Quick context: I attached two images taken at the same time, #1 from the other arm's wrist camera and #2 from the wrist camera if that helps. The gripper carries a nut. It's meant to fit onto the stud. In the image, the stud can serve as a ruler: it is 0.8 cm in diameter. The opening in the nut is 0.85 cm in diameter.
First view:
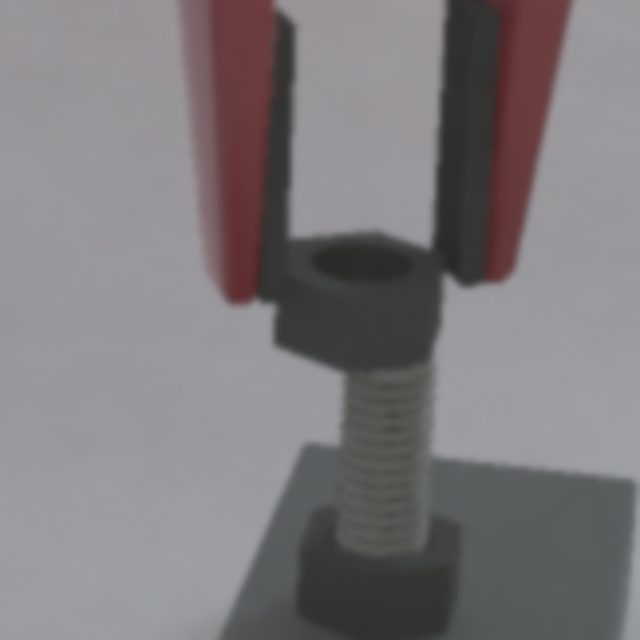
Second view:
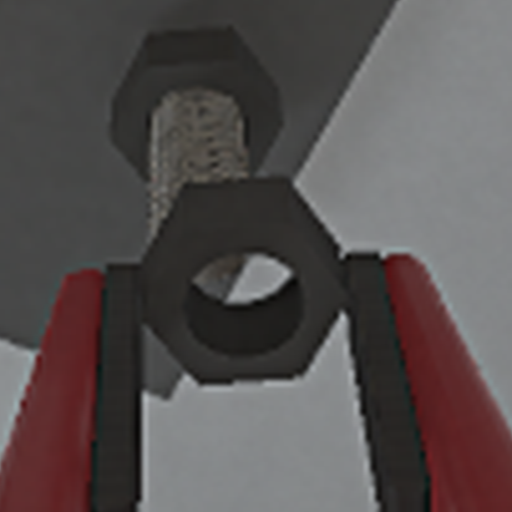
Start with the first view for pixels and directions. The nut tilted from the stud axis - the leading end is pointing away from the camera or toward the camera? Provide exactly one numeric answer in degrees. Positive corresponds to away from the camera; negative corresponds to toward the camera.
1
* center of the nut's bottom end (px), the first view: (357, 339)
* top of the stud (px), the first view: (390, 353)
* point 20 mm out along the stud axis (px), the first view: (402, 123)
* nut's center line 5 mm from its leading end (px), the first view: (360, 283)
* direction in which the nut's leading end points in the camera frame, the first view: [-0.02, 0.93, 0.38]
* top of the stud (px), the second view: (200, 242)
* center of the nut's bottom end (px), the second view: (240, 252)
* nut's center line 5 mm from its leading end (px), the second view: (243, 291)
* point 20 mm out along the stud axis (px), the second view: (206, 421)
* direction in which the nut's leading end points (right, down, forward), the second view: [-0.03, -0.39, 0.92]
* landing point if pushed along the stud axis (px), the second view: (239, 241)
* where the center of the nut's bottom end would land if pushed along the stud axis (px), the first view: (356, 356)
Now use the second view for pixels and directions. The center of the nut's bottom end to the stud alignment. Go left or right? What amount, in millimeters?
left, 2.9 mm
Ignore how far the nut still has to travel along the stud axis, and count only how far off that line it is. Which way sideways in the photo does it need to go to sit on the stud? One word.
left
